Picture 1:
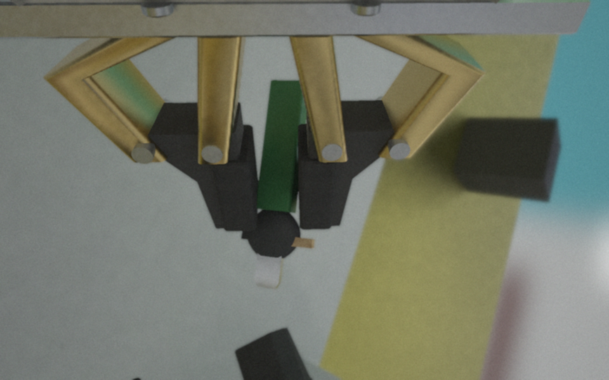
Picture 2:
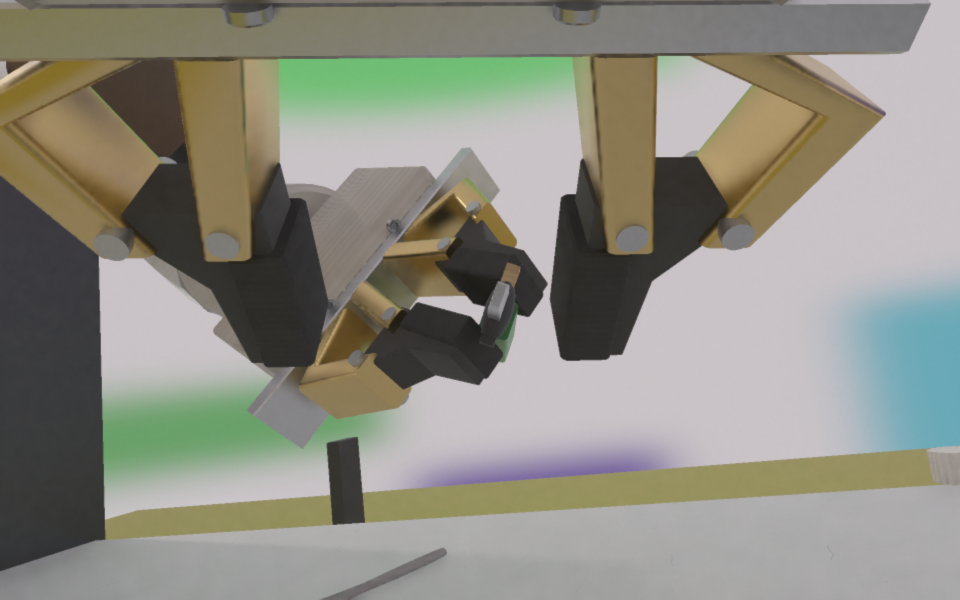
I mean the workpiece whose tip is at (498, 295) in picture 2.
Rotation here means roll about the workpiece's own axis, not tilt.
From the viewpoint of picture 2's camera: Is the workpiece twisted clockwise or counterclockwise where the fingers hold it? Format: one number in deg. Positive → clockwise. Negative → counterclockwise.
-14

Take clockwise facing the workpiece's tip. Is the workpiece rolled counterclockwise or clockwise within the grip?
Counterclockwise

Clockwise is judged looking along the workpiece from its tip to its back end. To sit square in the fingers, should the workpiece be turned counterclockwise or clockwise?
Clockwise
